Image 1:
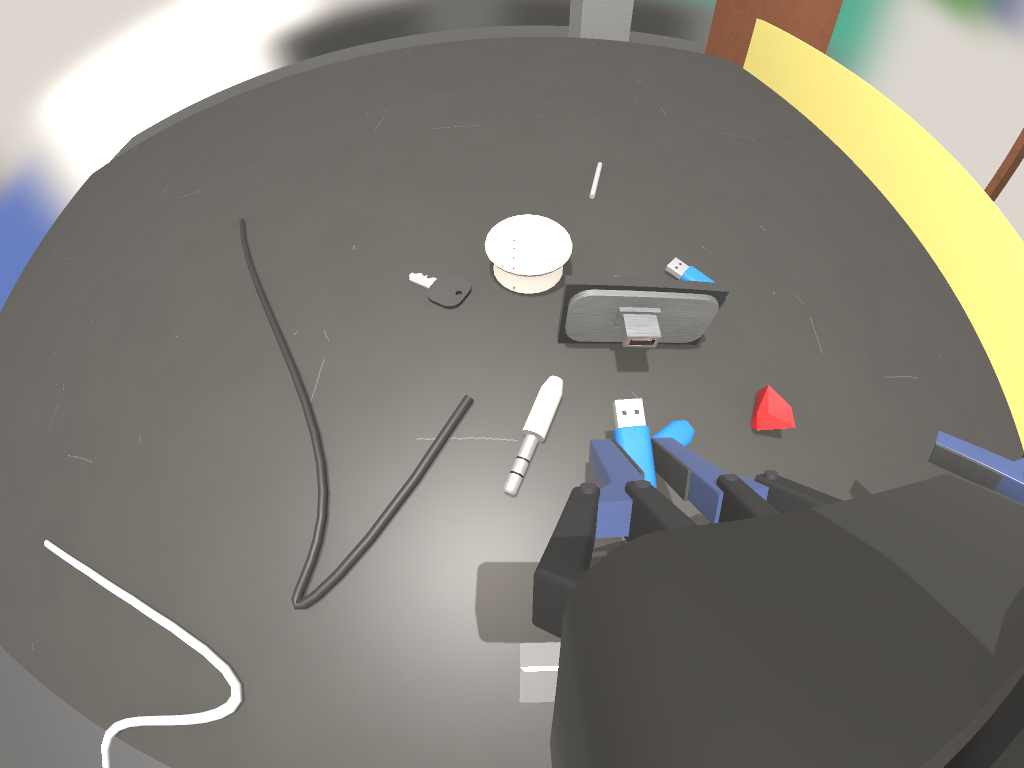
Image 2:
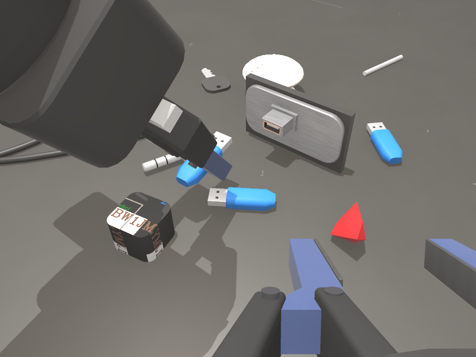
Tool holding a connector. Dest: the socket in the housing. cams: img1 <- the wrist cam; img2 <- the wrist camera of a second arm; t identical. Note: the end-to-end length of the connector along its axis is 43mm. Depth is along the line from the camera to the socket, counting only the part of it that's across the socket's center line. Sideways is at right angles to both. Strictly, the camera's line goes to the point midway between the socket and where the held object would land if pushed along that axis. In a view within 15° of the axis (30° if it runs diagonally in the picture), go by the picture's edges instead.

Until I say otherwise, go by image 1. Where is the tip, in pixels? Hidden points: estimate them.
(627, 400)
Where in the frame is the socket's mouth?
(642, 342)
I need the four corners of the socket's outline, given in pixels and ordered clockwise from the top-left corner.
(630, 339), (655, 339), (652, 345), (628, 345)
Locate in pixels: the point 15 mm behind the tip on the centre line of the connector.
(631, 435)
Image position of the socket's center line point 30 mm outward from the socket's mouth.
(652, 399)
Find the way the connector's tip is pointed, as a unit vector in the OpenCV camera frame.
[-0.06, -0.94, 0.33]
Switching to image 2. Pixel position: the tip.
(224, 136)
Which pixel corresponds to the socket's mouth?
(271, 127)
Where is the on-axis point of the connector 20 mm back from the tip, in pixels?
(205, 156)
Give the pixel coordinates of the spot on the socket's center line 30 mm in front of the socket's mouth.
(244, 150)
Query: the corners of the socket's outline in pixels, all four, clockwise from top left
(264, 121), (279, 128), (279, 134), (264, 127)
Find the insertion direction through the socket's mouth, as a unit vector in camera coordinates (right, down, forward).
[0.62, -0.54, 0.57]
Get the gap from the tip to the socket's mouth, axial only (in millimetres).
33.3 mm
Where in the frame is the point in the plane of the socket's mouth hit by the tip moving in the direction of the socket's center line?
(255, 112)
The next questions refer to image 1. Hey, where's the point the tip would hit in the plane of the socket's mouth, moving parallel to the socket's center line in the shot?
(617, 333)
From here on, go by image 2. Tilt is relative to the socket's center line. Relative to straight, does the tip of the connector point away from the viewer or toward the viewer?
toward
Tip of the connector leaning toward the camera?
Yes
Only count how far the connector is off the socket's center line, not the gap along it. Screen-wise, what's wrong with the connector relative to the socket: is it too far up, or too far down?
It's too far up on the screen.
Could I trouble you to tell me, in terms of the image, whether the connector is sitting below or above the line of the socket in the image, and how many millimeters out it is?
Above, 14.9 mm
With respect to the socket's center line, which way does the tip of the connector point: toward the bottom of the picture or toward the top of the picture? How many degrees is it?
Up, 8 deg
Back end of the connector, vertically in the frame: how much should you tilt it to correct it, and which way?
8°, up
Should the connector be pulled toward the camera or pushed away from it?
pulled
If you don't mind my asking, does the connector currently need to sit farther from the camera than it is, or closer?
closer
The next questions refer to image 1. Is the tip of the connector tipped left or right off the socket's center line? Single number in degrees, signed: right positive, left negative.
0
